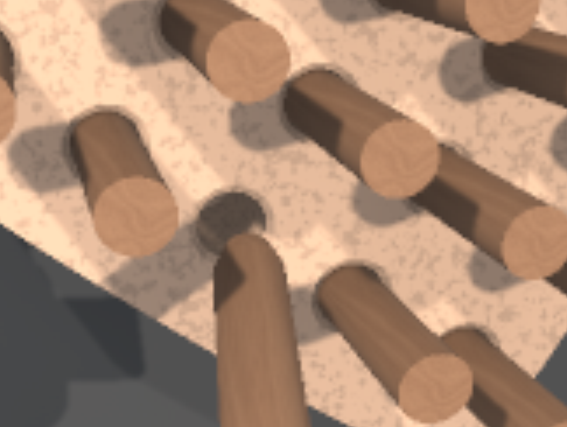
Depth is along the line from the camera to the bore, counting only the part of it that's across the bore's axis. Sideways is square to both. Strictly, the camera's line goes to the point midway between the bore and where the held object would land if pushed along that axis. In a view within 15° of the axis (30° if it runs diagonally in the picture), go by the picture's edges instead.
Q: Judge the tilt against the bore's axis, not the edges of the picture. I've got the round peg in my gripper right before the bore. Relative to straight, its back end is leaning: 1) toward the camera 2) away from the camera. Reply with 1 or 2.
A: 2
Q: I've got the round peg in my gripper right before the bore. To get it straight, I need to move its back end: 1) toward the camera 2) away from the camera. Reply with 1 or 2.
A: 1
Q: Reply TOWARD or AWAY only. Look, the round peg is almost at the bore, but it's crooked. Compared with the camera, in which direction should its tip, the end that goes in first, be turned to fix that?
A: AWAY
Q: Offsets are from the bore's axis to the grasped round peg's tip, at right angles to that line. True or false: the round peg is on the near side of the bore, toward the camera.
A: False
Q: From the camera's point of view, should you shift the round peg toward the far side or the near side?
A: The near side
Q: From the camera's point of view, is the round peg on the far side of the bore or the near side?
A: The far side
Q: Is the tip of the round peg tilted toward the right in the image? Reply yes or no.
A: yes
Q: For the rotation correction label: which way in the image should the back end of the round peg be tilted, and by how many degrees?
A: Right, 13°
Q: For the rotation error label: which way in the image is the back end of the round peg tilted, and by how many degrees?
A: Left, 13°
